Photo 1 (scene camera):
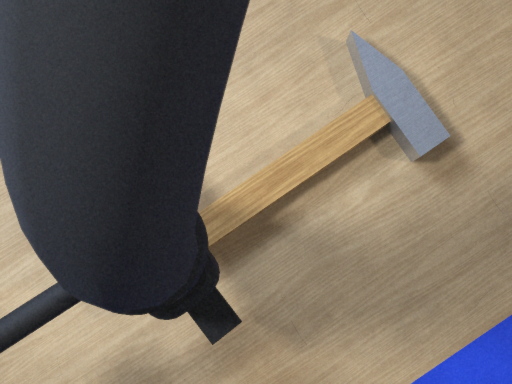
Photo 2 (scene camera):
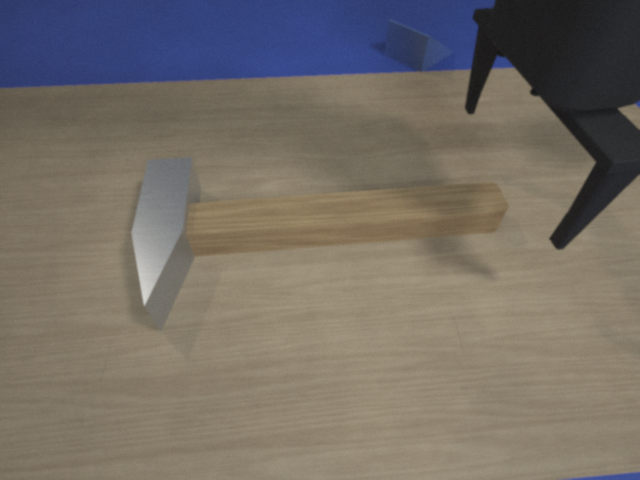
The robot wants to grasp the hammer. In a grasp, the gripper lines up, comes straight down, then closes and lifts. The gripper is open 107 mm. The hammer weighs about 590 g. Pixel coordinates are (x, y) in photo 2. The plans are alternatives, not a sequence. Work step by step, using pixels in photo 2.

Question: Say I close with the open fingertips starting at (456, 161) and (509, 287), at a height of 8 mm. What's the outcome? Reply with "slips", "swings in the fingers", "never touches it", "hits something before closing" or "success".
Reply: Way in: clear.
The fingers overlap it by 13 mm from their tips.
Width at the pads: 24 mm
Once gripped, the pads press on it head-on.
Weight: about 590 g
Center of mass: (187, 223), 184 mm horizontally from the middle of where it's gripped
That's more twist than the pads can resist.
Answer: swings in the fingers

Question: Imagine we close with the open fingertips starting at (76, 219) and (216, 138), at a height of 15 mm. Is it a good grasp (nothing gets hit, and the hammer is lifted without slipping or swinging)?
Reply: Way in: clear.
The fingers overlap it by 13 mm from their tips.
They meet a corner or a slope.
That's too steep for friction to hold.
Answer: No
